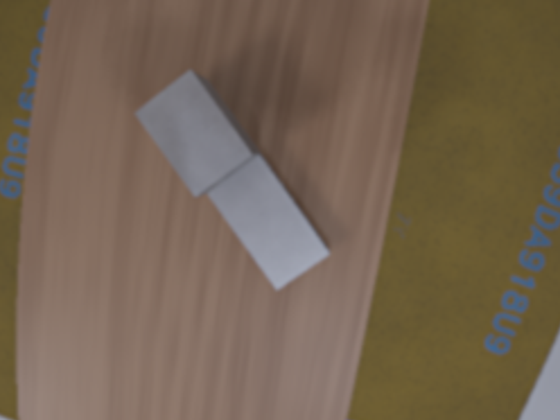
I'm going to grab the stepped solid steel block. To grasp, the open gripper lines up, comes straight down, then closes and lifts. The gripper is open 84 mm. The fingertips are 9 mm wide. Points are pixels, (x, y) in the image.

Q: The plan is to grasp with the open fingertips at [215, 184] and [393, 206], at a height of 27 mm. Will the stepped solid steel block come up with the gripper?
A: No.
